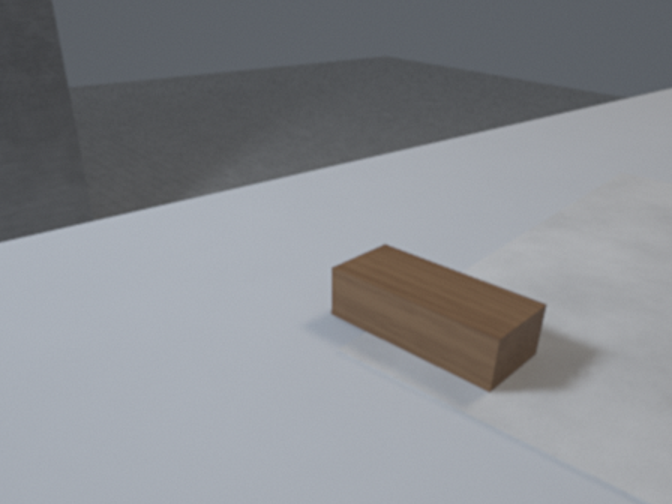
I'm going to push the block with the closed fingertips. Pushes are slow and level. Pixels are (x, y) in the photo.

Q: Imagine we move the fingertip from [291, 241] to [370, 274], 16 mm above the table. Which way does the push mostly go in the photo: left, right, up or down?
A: right

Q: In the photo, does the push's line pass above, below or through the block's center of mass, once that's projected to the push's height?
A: Through it

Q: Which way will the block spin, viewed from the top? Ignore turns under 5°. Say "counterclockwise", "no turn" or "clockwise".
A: no turn
